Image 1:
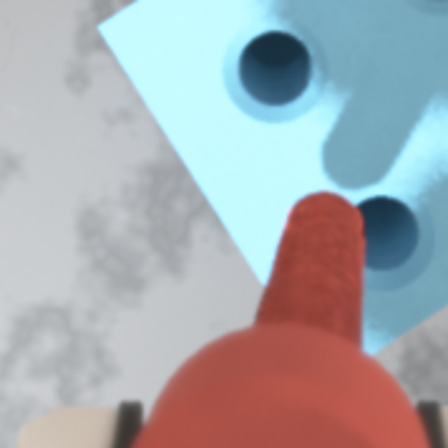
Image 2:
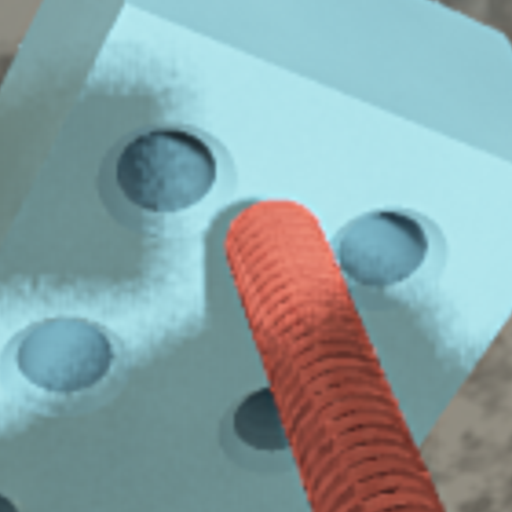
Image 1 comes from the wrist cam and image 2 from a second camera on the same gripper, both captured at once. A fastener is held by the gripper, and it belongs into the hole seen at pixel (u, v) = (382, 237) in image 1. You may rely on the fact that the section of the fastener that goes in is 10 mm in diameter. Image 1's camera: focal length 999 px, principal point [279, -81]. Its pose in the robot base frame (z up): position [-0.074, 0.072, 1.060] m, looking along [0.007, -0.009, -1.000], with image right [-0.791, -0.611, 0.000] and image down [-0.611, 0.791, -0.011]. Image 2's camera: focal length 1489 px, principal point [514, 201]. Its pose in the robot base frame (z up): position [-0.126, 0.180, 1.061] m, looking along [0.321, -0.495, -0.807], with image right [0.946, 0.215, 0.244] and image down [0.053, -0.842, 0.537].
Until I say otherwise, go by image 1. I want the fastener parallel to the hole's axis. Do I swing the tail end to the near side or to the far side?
Far side

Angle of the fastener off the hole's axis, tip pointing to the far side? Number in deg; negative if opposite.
2.6

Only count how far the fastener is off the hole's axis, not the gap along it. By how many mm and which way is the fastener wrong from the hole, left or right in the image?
7 mm left

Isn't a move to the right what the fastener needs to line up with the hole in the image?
Yes

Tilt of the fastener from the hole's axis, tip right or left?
Right

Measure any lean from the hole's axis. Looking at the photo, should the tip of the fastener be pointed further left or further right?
It should be pointed further left.

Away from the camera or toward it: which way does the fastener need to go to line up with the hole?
away

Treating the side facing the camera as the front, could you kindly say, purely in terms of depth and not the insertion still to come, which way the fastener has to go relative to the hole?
Toward the back
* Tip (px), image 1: [324, 229]
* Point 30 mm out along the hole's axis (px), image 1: [412, 325]
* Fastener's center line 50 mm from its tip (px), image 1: [293, 416]
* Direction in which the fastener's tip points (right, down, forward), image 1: [0.09, 0.04, 1.00]
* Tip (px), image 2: [272, 238]
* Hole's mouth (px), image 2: [168, 181]
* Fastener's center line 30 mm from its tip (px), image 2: [345, 426]
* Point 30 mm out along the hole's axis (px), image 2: [187, 359]
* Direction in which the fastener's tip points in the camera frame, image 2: [-0.33, -0.51, 0.79]
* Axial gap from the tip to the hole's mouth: 12 mm
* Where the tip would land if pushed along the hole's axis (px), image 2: [259, 175]
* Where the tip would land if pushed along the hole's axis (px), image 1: [320, 202]
